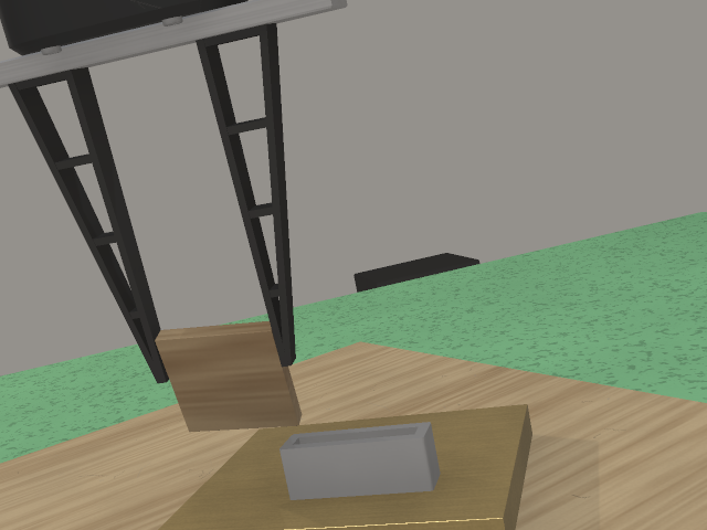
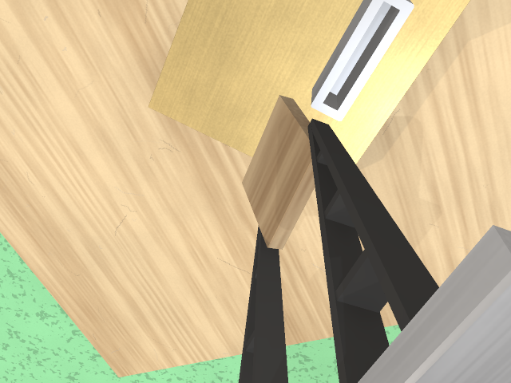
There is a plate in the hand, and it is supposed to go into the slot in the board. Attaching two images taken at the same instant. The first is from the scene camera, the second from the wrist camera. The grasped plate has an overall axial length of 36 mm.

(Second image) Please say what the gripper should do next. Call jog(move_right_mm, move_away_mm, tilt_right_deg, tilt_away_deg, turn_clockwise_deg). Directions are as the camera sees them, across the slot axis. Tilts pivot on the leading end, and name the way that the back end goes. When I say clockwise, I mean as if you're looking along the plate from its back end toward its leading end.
jog(28.7, -29.9, -21, -4, 4)
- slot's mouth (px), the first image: (354, 435)
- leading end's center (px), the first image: (245, 423)
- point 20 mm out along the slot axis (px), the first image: (341, 368)
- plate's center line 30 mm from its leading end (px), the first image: (219, 346)
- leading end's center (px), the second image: (266, 142)
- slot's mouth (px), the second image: (359, 59)
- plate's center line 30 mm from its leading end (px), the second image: (292, 192)
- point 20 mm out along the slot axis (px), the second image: (363, 80)
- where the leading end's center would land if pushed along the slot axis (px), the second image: (266, 139)
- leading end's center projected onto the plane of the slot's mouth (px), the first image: (246, 430)
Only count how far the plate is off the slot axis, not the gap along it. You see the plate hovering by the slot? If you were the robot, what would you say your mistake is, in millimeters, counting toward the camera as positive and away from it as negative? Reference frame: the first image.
-27.8 mm
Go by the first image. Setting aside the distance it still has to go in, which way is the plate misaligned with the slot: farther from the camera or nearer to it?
Farther
